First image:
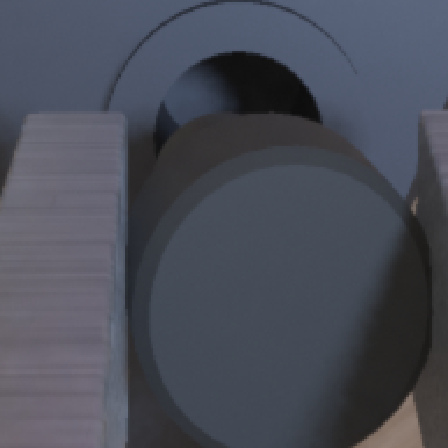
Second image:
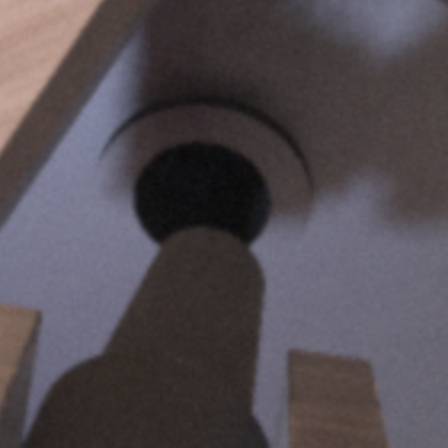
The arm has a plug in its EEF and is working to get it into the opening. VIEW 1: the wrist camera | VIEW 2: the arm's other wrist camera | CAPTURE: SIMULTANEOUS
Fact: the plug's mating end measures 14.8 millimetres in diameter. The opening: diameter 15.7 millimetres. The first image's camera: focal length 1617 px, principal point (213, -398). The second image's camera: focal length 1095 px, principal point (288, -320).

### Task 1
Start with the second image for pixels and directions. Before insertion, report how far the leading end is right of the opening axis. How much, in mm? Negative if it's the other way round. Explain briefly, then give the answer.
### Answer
Leading end at (208, 278), opening at (201, 202)
Gap along the axis ≈ 11.6 mm
Pushed straight in, it lands at (220, 197)
Its miss has a component of 17.5 px right
Scale that way ≈ 8.93 px/mm
Offset = 17.5 / 8.93 = 2.0 mm
Final answer: 2.0

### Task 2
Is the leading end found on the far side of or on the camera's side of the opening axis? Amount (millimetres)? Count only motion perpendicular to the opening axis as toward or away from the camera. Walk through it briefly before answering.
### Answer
The second image: leading end at (208, 278), opening at (201, 202)
The first image: leading end at (220, 182), opening at (238, 138)
Let g be the gap along the axis, d the offset away from the second image's camera, and s the offset to the right in the second image
s ≈ 2.0 mm
In the second image it looks 6.8 mm out along the axis: 0.64 g + 0.77 d - 0.01 s = 6.8
In the first image it looks 3.3 mm out along the axis: 0.23 g - 0.96 d - 0.14 s = 3.3
Solving: g = 11.8 mm, d = -0.9 mm
Final answer: Camera's side, 0.9 mm

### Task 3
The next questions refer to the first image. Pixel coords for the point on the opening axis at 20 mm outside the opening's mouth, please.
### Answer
(247, 198)

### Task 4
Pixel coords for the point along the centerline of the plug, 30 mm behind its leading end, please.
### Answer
(288, 307)

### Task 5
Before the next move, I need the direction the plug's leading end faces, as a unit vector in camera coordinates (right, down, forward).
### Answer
[-0.15, 0.08, 0.99]

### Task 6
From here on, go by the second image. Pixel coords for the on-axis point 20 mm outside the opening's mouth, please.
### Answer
(177, 351)

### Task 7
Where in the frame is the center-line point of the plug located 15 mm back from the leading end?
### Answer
(169, 403)

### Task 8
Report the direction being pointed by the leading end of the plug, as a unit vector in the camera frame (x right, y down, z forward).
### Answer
[0.16, -0.21, 0.96]

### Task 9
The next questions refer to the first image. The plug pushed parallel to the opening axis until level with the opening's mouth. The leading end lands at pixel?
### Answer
(217, 148)
